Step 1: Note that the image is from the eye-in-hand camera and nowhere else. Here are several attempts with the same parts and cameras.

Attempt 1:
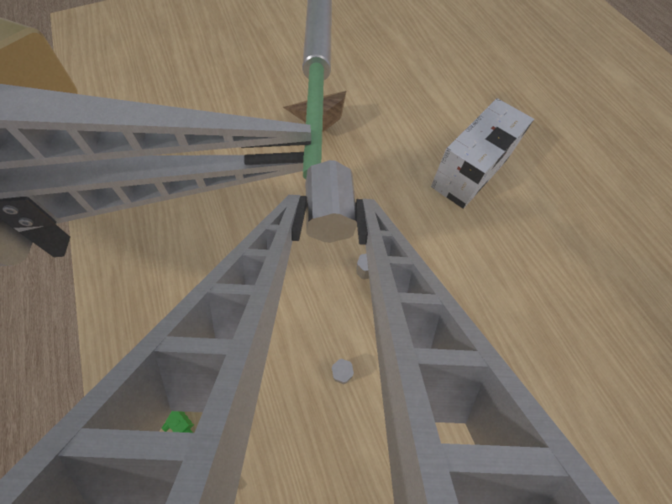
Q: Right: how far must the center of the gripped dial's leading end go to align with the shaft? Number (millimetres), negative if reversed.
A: -6.2
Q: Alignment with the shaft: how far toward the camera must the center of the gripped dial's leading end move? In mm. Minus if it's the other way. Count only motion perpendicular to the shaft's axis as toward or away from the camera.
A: -2.6

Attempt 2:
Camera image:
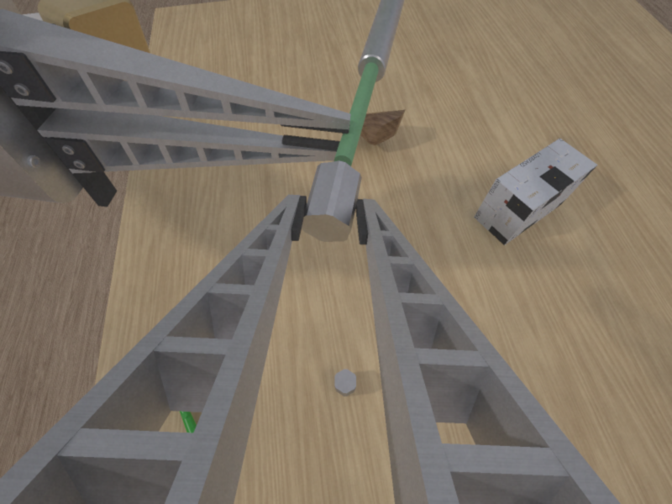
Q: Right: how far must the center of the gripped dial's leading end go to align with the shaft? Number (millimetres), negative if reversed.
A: 0.0
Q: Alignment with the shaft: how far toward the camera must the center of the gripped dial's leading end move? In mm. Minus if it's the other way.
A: 0.1

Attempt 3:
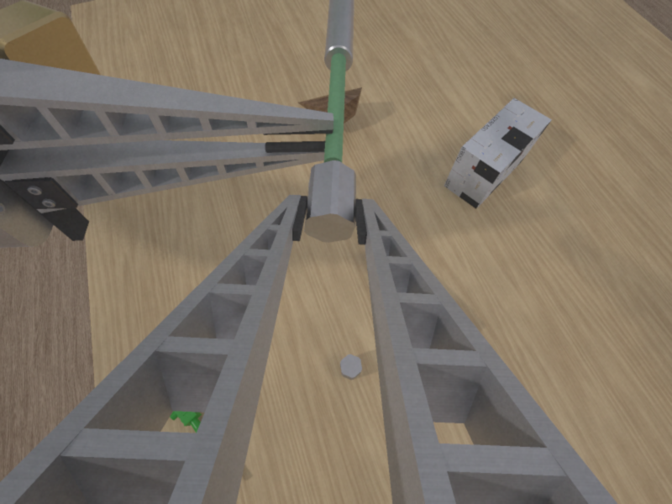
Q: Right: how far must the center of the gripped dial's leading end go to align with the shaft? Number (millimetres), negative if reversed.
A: 0.0
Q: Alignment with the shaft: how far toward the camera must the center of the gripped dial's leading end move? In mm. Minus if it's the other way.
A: 0.0
